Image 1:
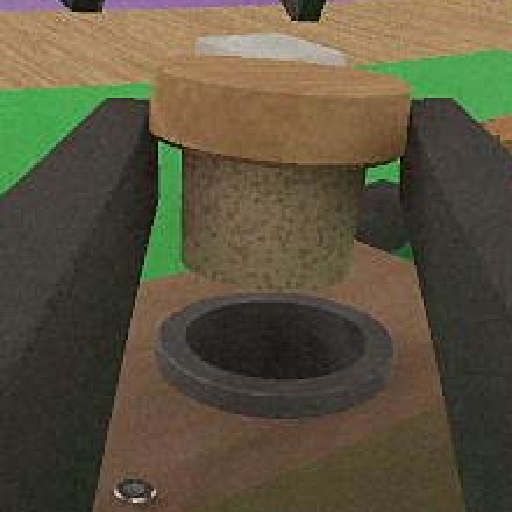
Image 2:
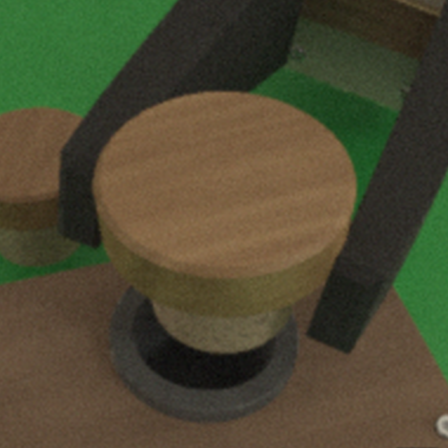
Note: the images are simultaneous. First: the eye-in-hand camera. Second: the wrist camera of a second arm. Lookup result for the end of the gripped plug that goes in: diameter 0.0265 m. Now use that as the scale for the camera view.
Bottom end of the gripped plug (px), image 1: [263, 265]
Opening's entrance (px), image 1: [276, 337]
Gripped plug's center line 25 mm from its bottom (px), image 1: [280, 101]
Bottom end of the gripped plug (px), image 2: [223, 292]
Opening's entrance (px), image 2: [205, 329]
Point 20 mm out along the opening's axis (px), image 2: [214, 255]
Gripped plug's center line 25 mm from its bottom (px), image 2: [224, 191]
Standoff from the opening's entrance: 12.1 mm
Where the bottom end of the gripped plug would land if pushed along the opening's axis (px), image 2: [217, 335]
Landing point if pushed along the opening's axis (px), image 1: [259, 336]
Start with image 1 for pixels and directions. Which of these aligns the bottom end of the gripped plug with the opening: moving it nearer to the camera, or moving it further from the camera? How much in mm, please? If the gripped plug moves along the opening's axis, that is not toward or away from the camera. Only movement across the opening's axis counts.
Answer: Nearer, 0.1 mm
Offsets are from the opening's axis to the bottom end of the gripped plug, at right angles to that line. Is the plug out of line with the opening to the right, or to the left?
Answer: left
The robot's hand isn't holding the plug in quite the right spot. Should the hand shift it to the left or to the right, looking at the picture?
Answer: It should shift it to the right.
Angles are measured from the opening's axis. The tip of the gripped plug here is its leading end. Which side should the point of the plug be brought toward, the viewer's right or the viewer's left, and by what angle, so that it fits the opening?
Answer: The viewer's right, 2°
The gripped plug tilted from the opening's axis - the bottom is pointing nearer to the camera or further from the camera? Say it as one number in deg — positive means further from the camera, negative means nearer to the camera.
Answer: -6
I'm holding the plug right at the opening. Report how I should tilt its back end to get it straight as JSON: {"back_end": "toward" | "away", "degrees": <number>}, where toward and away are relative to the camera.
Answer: {"back_end": "toward", "degrees": 6}
